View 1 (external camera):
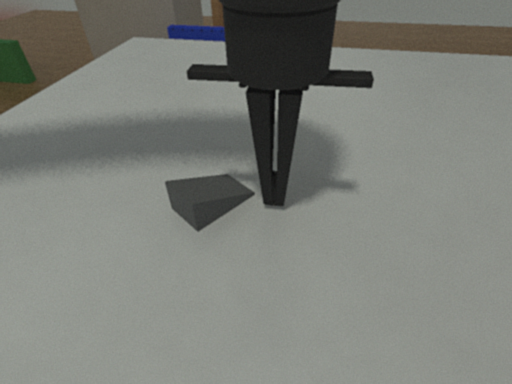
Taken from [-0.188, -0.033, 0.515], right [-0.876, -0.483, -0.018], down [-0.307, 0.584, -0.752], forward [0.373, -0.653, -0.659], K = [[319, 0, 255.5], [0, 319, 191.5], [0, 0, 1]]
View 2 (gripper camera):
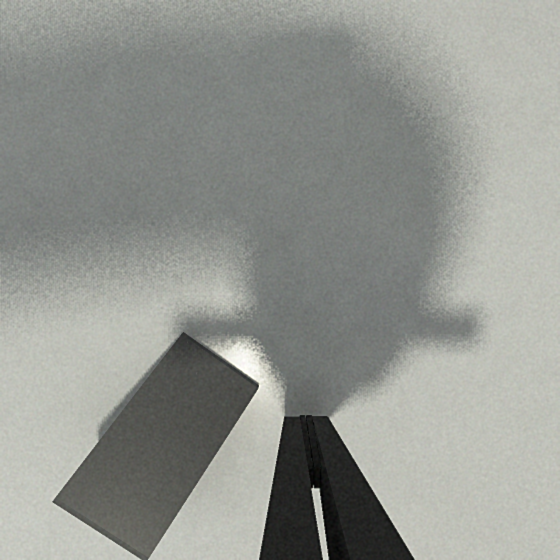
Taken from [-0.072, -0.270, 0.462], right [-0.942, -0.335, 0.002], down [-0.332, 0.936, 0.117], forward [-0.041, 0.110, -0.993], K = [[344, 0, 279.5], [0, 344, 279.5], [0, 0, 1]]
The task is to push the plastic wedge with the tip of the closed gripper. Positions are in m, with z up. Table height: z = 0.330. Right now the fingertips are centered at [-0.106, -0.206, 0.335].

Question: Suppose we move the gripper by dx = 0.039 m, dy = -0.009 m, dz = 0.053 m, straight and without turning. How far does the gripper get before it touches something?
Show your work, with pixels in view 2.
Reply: Path of the gripper's tip: [305, 423] to [175, 459]
Height above the table: 0.005 m to 0.058 m
Nothing is in the way.
Answer: All the way
